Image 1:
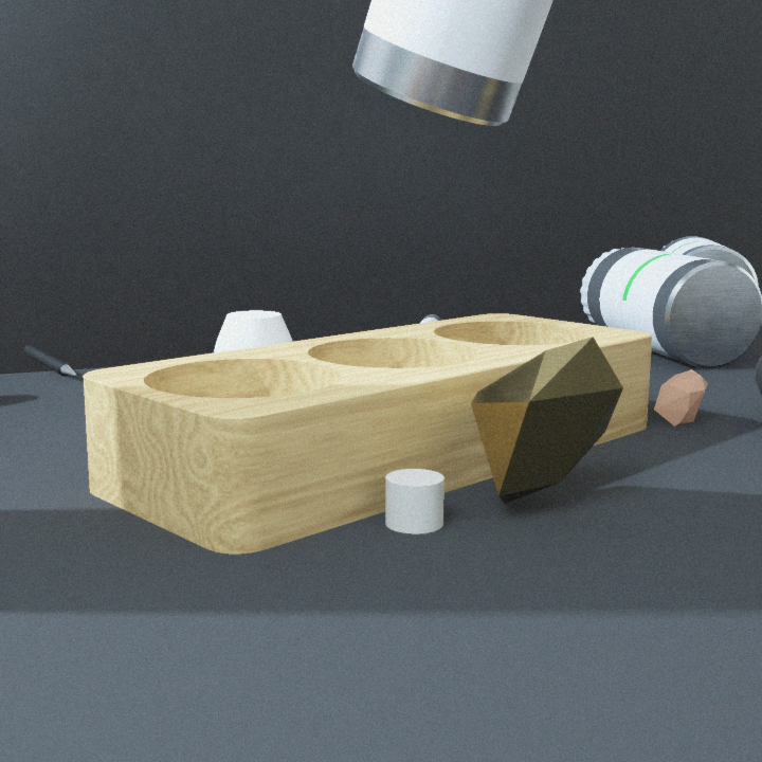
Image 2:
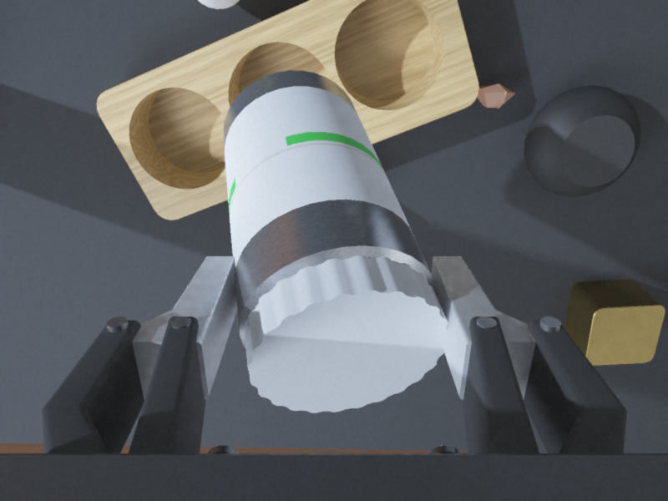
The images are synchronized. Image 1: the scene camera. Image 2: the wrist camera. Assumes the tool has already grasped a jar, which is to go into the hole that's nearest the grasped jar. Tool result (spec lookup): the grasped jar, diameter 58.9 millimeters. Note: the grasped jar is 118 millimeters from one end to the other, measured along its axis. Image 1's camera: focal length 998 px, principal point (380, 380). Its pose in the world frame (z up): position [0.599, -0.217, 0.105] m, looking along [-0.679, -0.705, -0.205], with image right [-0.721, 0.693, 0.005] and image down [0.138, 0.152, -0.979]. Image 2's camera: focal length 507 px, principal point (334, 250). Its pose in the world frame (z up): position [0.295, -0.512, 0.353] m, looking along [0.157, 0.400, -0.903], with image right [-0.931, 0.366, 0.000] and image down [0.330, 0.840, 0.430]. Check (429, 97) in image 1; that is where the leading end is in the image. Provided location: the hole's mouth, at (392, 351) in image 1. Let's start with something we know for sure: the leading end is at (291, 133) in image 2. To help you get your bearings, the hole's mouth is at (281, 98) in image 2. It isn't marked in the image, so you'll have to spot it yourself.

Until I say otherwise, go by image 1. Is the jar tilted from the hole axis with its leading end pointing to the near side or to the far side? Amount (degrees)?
far side, 13°
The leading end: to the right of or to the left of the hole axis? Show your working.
Leading end at (429, 97), hole at (392, 351)
Gap along the axis ≈ 91.6 mm
Pushed straight in, it lands at (425, 349)
Its miss has a component of 32.4 px right
Scale that way ≈ 2.67 px/mm
Offset = 32.4 / 2.67 = 12.1 mm
So: right
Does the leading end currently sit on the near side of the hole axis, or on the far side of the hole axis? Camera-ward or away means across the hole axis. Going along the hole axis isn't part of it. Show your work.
Leading end at (429, 97), hole at (392, 351)
Gap along the axis ≈ 91.6 mm
Pushed straight in, it lands at (425, 349)
Its miss has a component of 2.4 px to the far side
Scale that way ≈ 0.47 px/mm
Offset = 2.4 / 0.47 = 5.1 mm
So: far side
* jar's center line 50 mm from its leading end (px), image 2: (310, 204)
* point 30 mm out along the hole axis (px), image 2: (276, 107)
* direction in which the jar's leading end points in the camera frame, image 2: [-0.20, -0.69, 0.70]
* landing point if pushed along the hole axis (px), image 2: (303, 99)
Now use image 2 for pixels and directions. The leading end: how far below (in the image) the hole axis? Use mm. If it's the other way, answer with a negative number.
0.3
